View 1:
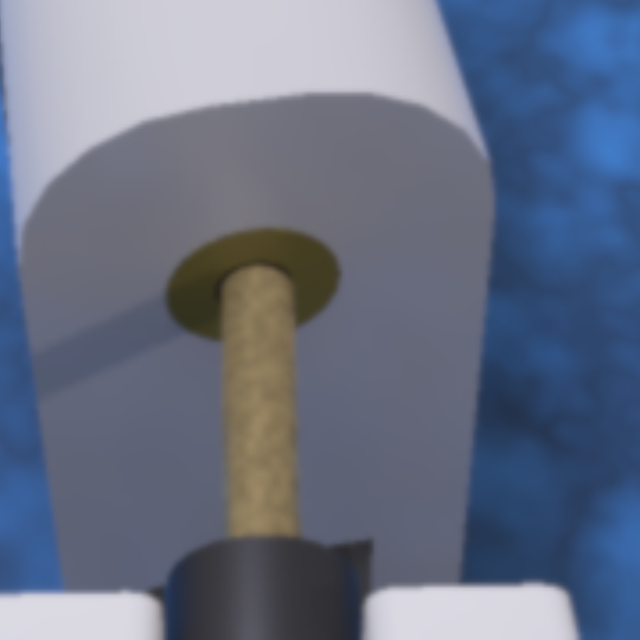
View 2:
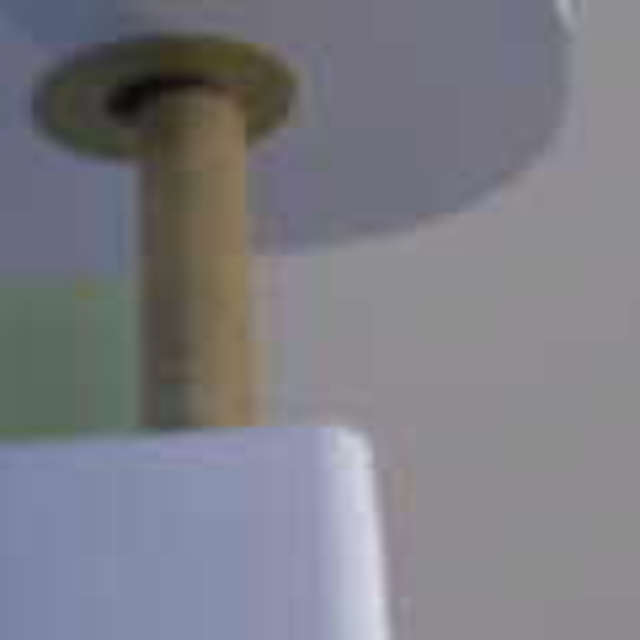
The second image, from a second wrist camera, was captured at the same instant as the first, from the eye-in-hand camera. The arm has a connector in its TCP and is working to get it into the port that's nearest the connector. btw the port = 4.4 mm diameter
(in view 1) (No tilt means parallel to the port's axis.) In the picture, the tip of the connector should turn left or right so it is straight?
left
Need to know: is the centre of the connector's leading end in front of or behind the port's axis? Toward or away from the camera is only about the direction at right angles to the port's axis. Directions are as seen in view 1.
in front
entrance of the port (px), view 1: (253, 286)
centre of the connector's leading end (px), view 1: (257, 280)
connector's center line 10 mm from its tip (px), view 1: (260, 439)
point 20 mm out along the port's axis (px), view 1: (317, 617)
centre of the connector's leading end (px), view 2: (189, 109)
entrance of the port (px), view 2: (163, 100)
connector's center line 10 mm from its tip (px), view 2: (195, 348)
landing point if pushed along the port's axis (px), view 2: (189, 100)
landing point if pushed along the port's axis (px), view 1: (256, 275)
